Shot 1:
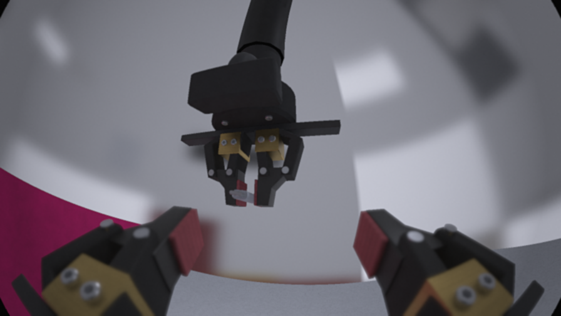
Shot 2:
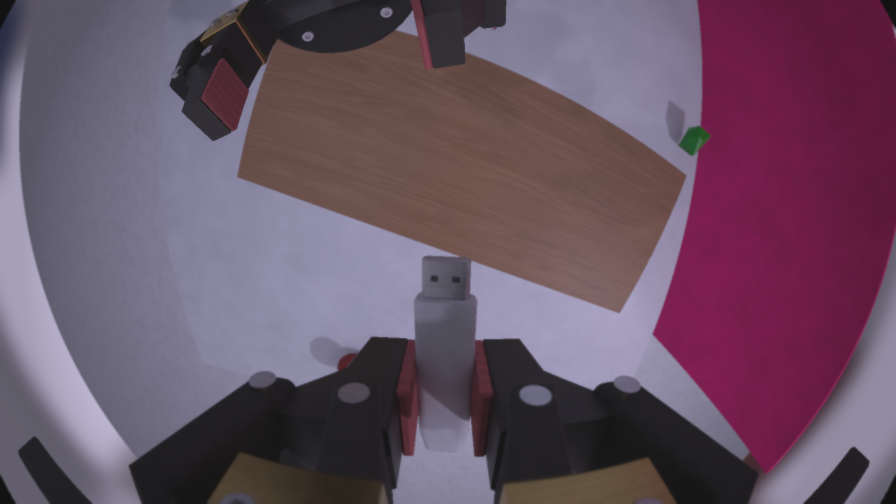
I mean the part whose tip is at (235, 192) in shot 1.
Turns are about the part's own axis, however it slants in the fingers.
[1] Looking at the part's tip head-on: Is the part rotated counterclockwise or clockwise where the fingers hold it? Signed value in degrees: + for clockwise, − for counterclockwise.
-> +7
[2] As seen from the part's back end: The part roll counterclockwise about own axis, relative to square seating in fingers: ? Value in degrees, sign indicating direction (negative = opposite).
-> +7
